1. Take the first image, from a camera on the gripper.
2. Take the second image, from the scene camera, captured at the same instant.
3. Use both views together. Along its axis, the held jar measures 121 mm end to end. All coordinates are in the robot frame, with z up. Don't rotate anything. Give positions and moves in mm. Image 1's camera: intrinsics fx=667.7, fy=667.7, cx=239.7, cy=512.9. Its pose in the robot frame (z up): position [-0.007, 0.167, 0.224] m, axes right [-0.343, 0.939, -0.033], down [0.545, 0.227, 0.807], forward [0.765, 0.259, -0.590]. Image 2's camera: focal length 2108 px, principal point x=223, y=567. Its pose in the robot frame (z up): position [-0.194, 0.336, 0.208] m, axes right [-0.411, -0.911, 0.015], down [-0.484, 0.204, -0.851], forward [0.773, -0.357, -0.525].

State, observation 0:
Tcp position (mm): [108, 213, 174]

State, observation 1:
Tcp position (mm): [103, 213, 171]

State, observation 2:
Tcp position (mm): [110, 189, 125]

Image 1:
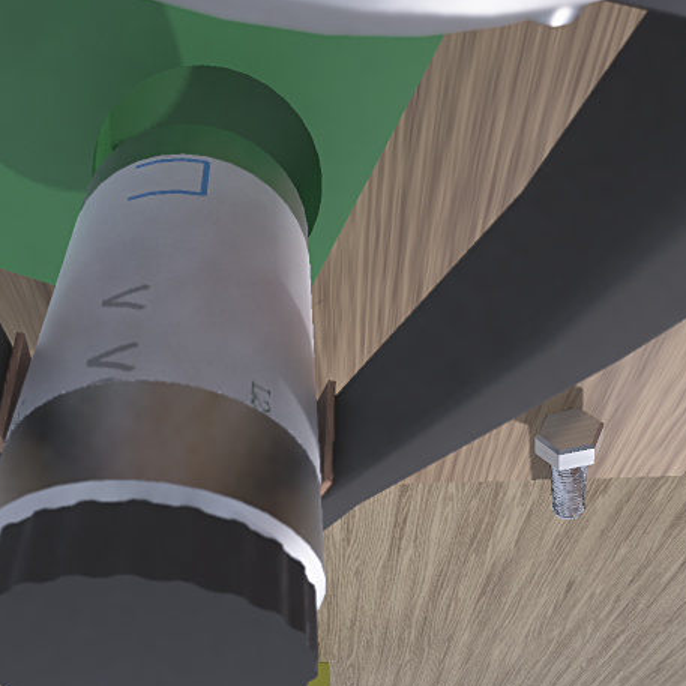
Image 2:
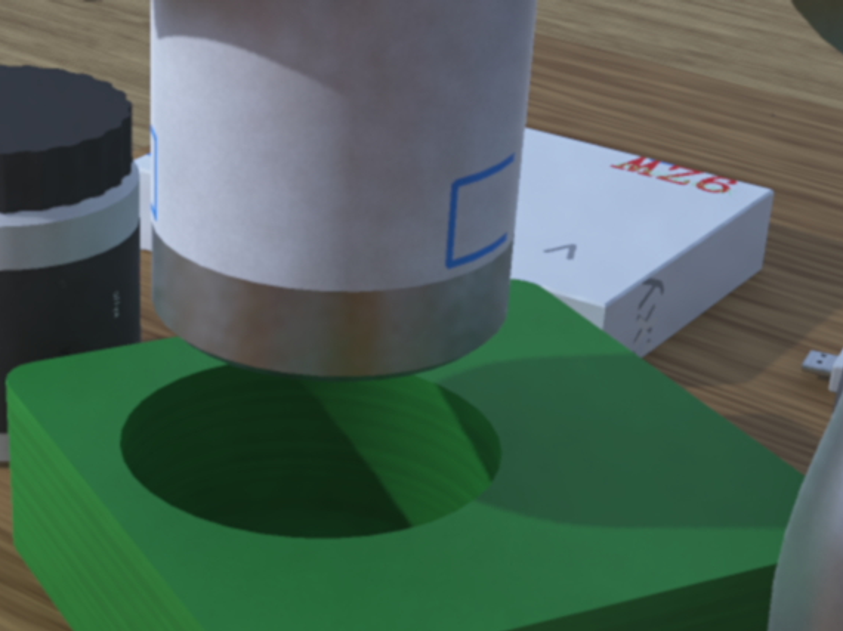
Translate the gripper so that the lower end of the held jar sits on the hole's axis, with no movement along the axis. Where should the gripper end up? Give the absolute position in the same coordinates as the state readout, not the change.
[111, 191, 125]

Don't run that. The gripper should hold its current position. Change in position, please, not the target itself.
[0, 0, 0]
